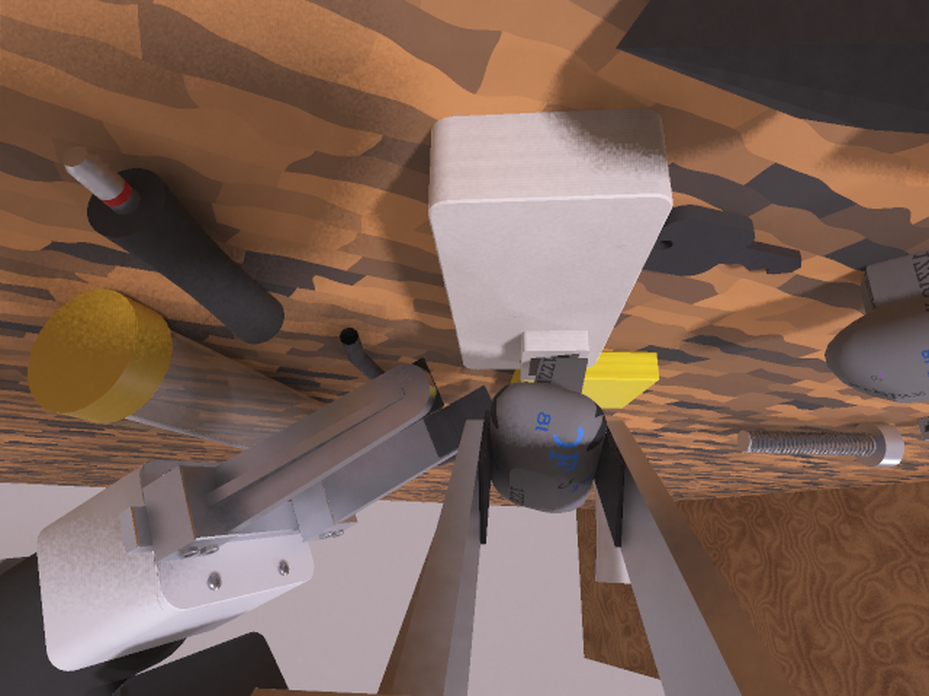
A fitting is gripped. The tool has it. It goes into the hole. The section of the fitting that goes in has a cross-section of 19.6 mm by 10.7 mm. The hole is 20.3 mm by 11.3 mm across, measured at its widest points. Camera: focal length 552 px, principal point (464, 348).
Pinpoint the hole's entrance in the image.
(552, 366)

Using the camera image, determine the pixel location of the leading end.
(561, 379)

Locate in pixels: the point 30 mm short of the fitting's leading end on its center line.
(533, 485)

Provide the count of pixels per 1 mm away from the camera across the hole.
1.2

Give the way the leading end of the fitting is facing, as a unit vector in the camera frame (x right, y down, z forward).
[0.30, -0.71, 0.64]

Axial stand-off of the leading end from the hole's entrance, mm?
3.9 mm

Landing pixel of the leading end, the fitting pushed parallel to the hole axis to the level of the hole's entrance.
(560, 364)

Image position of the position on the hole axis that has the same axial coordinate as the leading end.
(552, 381)

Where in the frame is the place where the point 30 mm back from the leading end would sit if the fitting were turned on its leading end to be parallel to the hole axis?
(567, 506)

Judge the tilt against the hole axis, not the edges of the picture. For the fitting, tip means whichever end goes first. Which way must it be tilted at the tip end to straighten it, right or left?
left

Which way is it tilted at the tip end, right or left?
right

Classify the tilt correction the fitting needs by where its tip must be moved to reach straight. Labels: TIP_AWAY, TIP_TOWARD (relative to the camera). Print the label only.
TIP_TOWARD

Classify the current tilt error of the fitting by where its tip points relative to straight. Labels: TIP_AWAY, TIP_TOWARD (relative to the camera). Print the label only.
TIP_AWAY

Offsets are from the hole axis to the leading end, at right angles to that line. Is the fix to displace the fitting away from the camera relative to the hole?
Yes

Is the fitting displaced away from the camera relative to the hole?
No

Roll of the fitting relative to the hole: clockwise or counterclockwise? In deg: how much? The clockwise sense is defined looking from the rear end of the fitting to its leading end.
Counterclockwise, 2 degrees

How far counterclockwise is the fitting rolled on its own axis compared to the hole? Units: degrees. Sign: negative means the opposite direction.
+2
